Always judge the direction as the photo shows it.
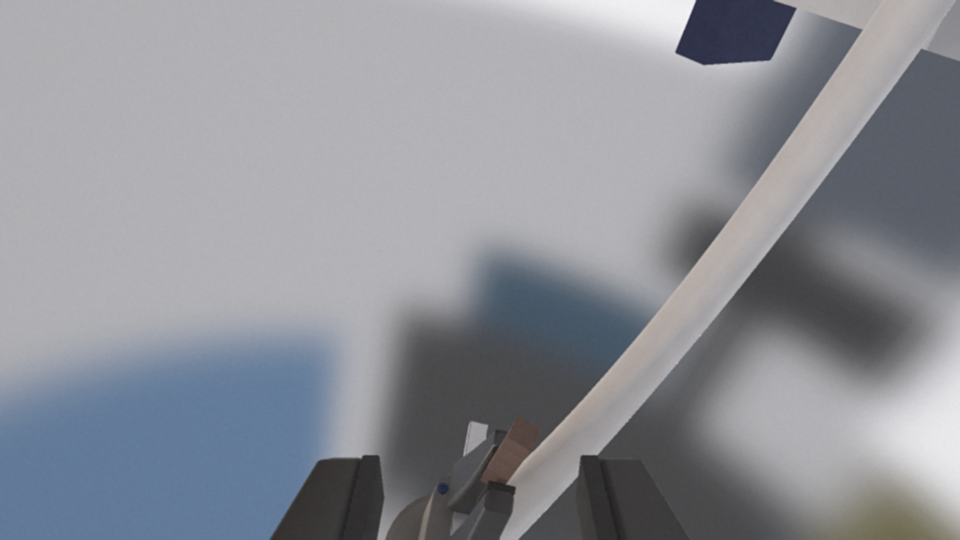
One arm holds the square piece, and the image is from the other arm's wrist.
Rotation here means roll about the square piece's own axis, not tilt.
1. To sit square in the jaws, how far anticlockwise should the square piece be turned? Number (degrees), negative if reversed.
19
